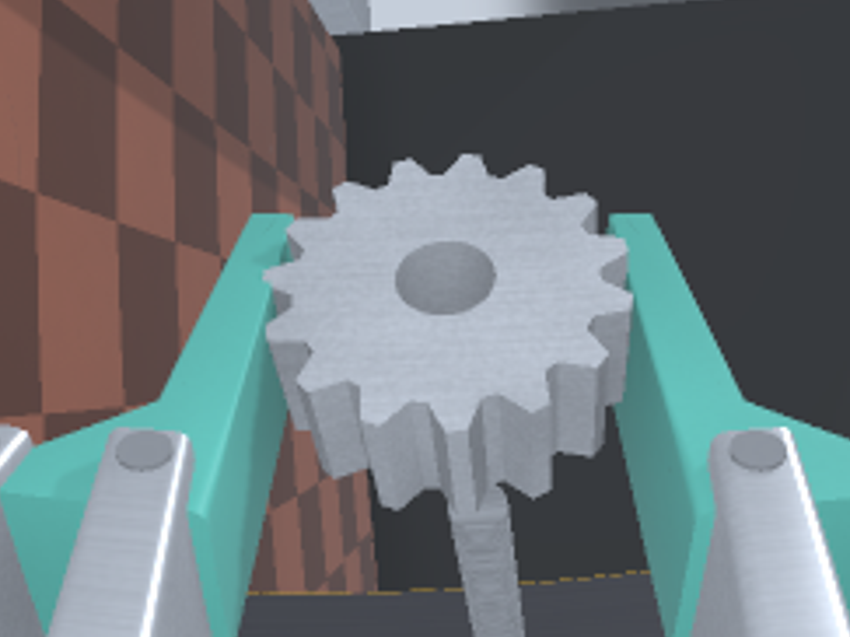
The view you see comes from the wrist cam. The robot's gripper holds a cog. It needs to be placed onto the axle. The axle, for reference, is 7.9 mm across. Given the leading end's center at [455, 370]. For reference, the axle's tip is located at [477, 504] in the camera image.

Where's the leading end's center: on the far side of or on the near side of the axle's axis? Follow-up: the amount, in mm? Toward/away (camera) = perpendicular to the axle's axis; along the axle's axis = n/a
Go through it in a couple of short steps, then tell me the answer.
Leading end at [455, 370], axle at [477, 504]
Gap along the axis ≈ 28.0 mm
Pushed straight on, it lands at [477, 505]
Its miss has a component of 0.9 px to the near side
Scale that way ≈ 6.18 px/mm
Offset = 0.9 / 6.18 = 0.1 mm
Answer: Near side, 0.1 mm
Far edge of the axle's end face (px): [473, 481]
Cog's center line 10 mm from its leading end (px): [449, 312]
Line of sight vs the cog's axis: 38°
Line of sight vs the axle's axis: 34°
